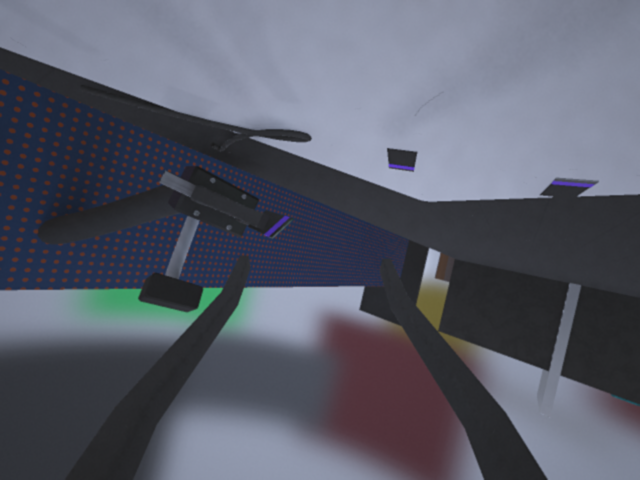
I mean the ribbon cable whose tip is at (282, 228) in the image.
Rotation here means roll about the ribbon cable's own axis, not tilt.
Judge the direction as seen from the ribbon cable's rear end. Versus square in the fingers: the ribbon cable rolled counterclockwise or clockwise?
counterclockwise
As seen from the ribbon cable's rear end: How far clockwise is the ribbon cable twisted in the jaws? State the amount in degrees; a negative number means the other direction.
-25
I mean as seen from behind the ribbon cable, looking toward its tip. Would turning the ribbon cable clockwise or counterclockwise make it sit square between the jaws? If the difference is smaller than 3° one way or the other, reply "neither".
clockwise
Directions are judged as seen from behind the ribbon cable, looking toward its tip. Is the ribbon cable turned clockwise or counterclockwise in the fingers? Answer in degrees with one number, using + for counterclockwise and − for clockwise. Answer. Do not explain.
25
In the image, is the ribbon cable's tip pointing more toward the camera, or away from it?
toward
